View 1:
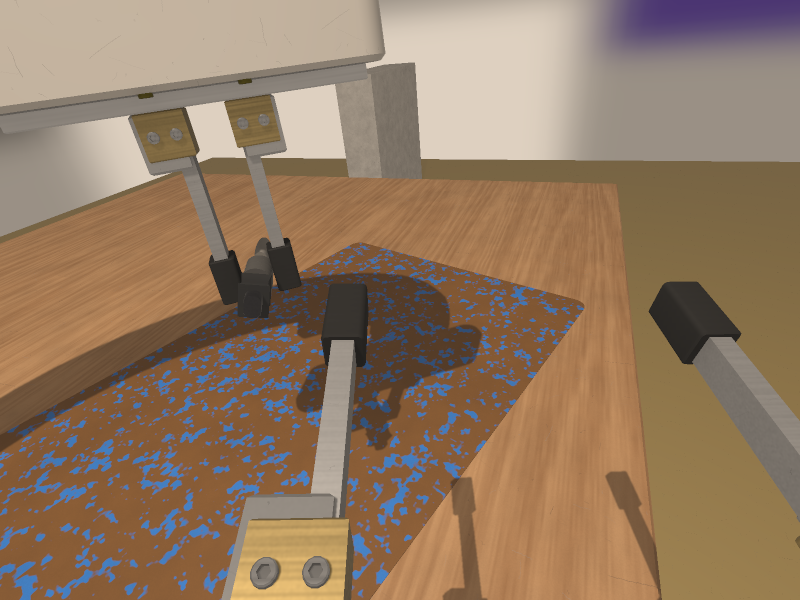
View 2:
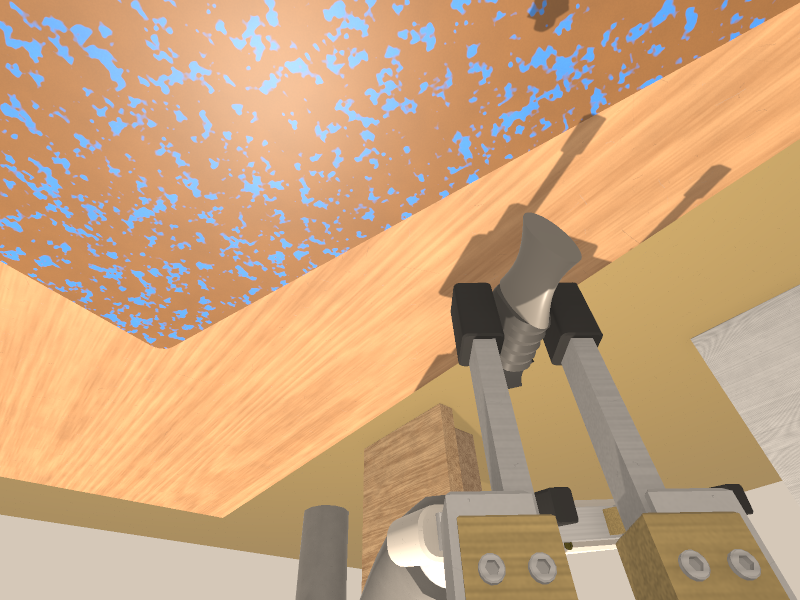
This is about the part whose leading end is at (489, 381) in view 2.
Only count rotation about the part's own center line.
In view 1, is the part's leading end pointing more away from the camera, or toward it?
toward
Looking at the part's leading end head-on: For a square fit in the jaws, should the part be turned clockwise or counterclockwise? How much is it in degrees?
counterclockwise, 17 degrees
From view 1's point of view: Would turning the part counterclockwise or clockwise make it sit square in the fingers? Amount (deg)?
counterclockwise, 17 degrees
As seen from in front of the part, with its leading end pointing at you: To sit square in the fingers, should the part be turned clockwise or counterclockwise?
counterclockwise
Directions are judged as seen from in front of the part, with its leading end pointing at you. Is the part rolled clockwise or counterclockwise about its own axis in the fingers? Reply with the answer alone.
clockwise
